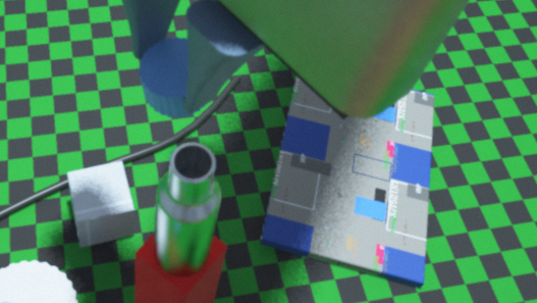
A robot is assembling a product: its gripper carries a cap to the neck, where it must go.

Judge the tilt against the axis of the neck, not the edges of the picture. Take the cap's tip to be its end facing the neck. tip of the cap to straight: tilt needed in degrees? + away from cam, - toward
-5°
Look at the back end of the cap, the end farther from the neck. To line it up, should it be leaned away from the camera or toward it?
Away
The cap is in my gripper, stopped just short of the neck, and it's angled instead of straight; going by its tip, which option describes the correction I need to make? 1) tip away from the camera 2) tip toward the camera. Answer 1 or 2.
2
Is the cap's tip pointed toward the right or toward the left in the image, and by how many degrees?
Toward the right, 7°
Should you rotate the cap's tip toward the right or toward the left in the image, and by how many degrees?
Toward the left, 7°
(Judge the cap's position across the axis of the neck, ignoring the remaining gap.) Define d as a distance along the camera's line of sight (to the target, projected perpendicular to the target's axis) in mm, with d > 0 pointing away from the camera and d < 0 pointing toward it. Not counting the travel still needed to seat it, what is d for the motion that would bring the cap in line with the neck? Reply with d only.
-5.5
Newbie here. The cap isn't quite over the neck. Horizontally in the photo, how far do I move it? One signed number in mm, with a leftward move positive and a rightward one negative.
-8.1 mm
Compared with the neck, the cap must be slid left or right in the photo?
Right
